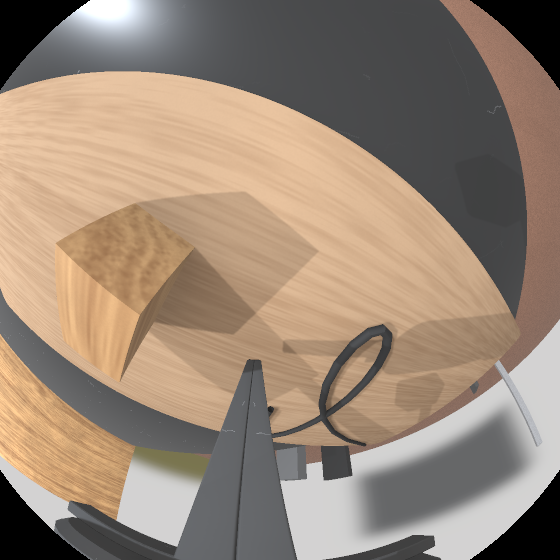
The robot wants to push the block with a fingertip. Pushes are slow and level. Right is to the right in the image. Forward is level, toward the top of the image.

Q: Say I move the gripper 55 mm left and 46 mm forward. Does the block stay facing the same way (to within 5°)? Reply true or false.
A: true

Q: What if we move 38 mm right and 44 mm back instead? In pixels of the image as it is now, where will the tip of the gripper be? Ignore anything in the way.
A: (317, 400)
